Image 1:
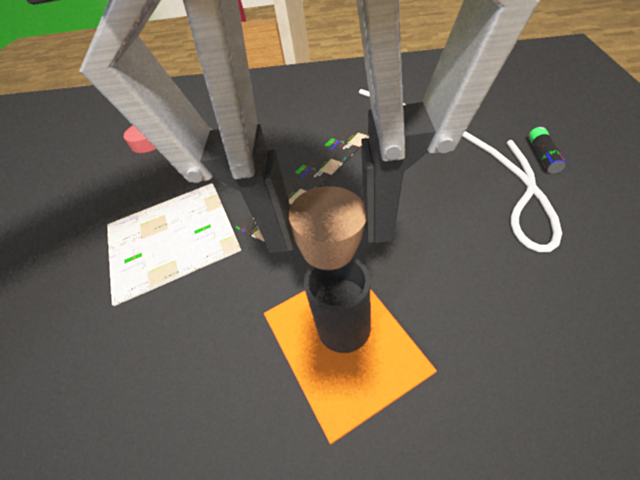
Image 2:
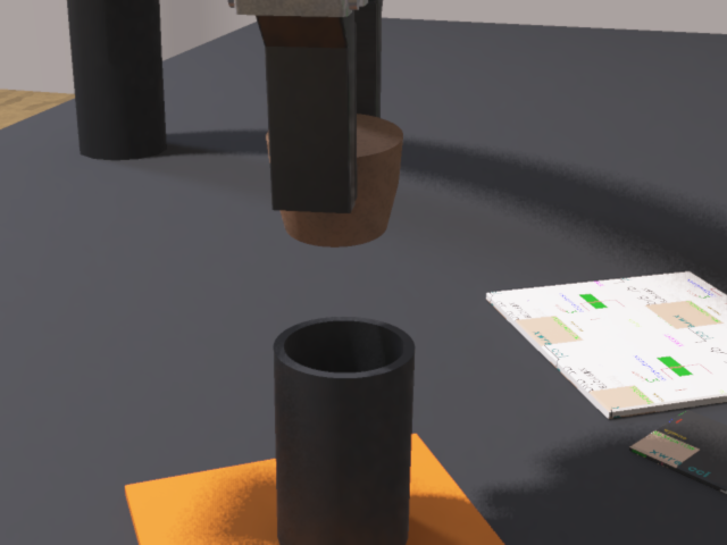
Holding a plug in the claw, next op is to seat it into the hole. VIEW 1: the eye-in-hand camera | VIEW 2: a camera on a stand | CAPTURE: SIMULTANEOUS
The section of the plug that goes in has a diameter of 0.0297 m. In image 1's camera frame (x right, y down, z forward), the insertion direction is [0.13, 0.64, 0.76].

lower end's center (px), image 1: (328, 247)
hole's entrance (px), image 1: (336, 280)
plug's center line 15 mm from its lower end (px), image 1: (327, 225)
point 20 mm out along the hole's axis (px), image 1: (333, 257)
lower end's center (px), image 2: (336, 225)
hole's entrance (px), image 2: (344, 345)
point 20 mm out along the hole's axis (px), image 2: (344, 270)
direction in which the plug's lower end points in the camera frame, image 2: [0.00, 0.89, 0.45]
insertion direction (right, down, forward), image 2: [-0.01, 0.93, 0.37]
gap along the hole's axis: 31.0 mm
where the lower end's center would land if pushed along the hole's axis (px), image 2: (335, 342)
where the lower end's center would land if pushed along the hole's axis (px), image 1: (334, 284)
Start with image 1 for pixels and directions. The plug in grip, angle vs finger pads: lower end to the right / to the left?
left
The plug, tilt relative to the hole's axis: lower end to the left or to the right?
left
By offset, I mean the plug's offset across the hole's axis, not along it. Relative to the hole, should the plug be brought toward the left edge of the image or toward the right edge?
It should be brought toward the right edge.
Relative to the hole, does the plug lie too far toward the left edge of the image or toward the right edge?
It lies too far toward the left edge.
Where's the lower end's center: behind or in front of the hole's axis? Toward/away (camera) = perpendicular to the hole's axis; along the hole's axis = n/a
in front
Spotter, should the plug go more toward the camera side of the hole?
No
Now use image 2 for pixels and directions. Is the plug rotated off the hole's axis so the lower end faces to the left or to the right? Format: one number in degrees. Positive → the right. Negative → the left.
1
